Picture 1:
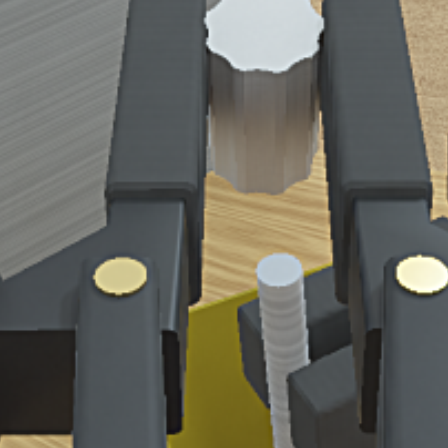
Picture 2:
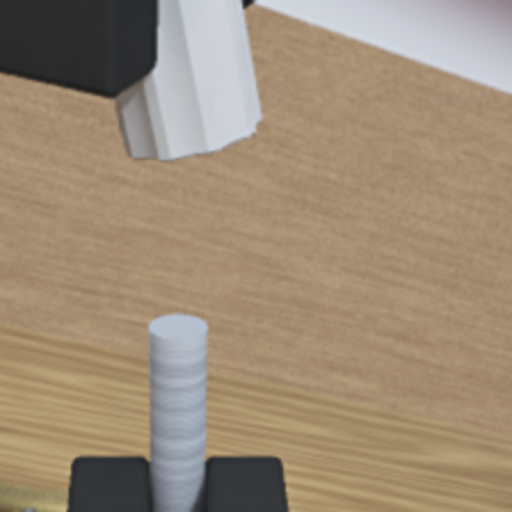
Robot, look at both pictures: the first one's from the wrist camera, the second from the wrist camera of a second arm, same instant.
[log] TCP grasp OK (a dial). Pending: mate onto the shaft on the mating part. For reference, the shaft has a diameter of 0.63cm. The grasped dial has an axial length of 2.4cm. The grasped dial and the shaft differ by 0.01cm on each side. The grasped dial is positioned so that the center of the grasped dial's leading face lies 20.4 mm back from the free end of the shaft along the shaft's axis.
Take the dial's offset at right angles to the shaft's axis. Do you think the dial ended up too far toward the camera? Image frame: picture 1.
No
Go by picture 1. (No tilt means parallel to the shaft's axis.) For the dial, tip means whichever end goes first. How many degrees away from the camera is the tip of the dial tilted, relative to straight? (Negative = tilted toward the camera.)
12°
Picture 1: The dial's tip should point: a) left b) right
b
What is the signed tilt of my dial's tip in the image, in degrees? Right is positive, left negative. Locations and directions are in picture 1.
-3°
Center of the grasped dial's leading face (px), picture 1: [262, 153]
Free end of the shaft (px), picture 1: [279, 269]
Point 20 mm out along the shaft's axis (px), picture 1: [269, 160]
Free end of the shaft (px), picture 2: [178, 327]
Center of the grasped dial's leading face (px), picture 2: [192, 137]
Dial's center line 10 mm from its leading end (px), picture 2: [172, 35]
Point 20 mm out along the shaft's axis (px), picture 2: [179, 142]
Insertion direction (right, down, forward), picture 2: [0.00, 0.83, 0.56]
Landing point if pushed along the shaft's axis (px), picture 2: [190, 326]
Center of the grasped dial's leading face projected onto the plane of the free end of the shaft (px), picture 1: [273, 264]
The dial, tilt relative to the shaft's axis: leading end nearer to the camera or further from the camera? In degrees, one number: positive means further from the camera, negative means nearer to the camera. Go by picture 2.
-2
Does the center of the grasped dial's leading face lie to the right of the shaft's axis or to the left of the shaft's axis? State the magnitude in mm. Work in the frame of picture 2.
Right, 1 mm
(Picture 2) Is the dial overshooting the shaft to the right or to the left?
right
